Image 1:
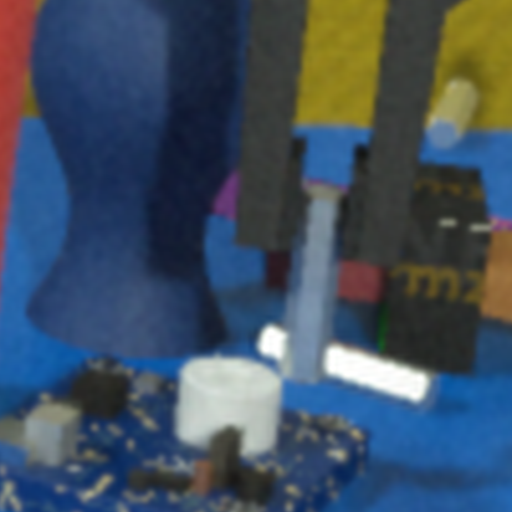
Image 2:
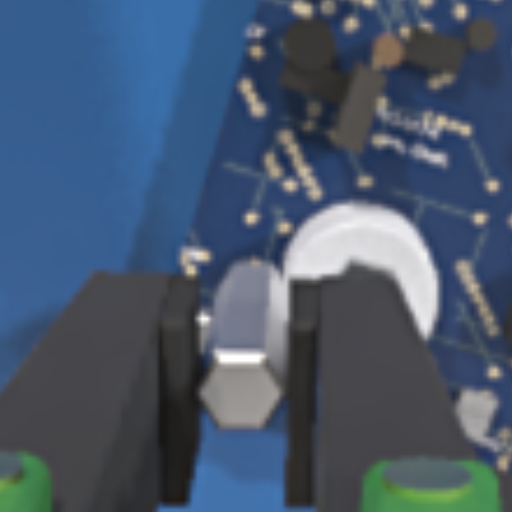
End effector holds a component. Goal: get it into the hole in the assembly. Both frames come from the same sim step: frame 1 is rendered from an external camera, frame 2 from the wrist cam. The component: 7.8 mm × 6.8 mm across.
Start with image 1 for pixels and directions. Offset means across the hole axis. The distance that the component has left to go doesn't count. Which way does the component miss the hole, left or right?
right
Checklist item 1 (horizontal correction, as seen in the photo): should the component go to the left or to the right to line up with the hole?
Left
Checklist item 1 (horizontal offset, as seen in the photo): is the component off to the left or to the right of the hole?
Right
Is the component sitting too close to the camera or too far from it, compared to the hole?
Too close
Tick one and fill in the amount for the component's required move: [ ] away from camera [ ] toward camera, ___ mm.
Away from camera, 1 mm
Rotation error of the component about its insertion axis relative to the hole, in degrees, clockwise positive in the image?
-17
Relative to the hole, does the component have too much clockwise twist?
No.
